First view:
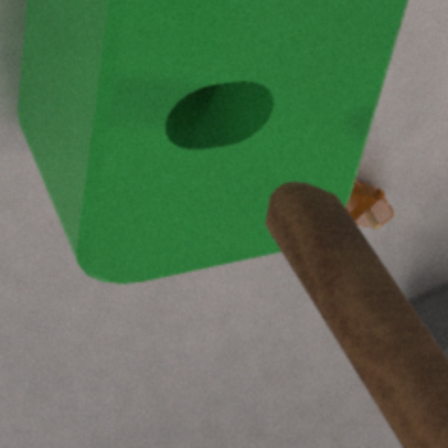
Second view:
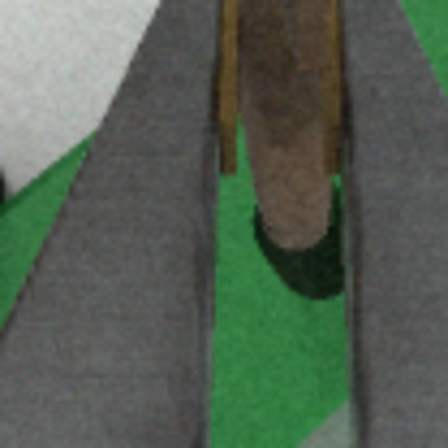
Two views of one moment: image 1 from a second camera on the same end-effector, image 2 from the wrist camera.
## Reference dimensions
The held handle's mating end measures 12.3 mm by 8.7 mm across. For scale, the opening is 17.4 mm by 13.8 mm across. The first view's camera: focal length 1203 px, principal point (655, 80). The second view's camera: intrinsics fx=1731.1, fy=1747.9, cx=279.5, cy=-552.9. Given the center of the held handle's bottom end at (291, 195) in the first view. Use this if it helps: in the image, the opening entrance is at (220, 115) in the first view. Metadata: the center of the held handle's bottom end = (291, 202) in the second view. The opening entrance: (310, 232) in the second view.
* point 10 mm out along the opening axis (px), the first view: (244, 157)
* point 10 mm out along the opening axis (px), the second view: (312, 223)
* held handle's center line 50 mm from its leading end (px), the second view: (286, 127)
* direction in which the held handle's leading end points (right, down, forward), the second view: [0.02, 0.52, 0.85]
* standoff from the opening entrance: 21 mm
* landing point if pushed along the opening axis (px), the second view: (288, 222)
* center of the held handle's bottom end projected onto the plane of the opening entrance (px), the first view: (240, 105)

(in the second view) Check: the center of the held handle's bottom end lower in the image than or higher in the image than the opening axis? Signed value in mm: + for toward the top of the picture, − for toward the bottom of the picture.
1

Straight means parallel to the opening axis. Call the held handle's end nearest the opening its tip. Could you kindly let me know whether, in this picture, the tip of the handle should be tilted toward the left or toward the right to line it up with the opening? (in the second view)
The tip should be tilted toward the left.

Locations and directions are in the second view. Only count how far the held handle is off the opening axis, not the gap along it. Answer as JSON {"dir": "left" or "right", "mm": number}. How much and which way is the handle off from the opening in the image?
{"dir": "left", "mm": 3}

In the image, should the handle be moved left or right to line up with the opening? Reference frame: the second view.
Right

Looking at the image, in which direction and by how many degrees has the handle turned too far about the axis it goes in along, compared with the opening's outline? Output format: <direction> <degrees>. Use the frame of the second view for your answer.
clockwise 21.8

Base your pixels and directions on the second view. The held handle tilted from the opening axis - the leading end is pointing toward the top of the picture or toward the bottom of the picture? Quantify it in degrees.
down, 1.1°

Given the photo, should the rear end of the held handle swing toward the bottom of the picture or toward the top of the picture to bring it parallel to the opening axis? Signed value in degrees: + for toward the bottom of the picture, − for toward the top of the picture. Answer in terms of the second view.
1.1

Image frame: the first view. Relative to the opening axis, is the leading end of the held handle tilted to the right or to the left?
left

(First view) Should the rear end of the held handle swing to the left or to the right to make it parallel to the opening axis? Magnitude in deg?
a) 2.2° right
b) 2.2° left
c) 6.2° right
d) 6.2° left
b
